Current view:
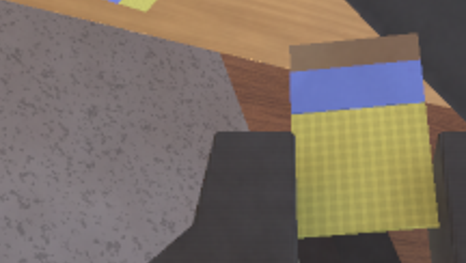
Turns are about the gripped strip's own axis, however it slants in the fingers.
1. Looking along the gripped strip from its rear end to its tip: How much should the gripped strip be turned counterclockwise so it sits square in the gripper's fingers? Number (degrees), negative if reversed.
-9
